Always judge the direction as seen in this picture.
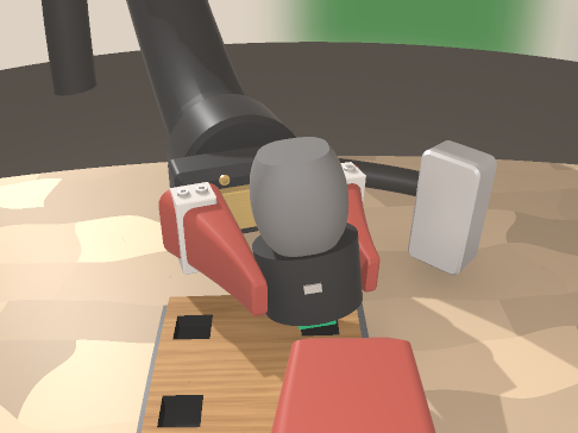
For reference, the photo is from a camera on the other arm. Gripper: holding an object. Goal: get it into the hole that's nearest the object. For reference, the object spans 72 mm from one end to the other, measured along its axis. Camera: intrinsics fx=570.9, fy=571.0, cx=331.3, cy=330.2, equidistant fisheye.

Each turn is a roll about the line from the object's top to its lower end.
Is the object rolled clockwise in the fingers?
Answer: Yes
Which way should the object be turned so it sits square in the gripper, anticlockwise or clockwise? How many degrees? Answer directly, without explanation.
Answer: 16° anticlockwise
